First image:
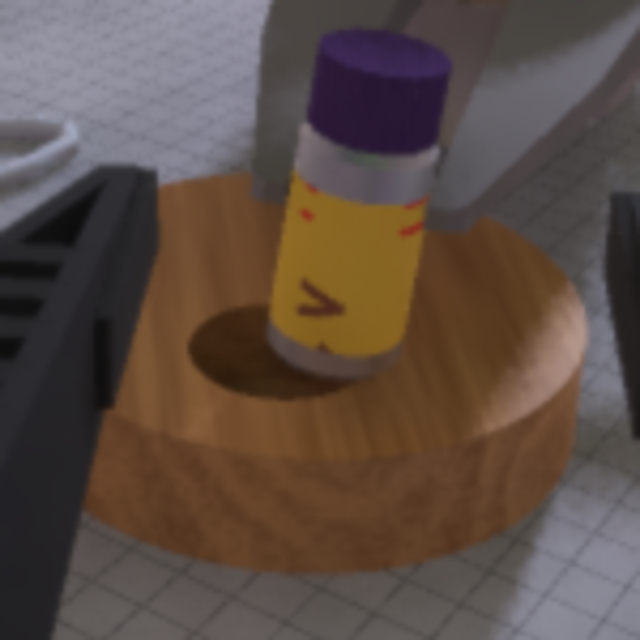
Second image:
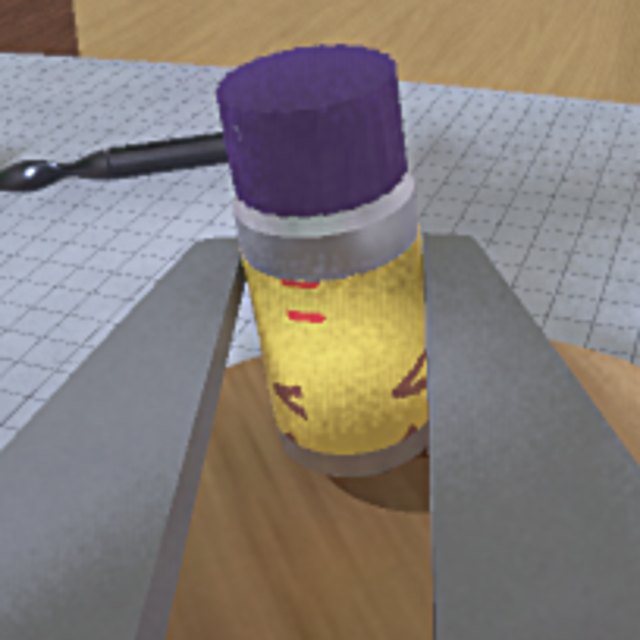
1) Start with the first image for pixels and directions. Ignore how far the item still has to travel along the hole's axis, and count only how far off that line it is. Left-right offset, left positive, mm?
-8.0 mm
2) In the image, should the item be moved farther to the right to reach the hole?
No
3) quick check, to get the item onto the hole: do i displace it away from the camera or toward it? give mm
away from the camera, 1.8 mm
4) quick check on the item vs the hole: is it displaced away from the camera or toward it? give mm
toward the camera, 1.8 mm
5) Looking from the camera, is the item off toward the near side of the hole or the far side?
Near side
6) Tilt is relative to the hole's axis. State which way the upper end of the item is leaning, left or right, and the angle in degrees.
Right, 5 degrees
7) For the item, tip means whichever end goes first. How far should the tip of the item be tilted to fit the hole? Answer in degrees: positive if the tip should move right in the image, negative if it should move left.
+5°
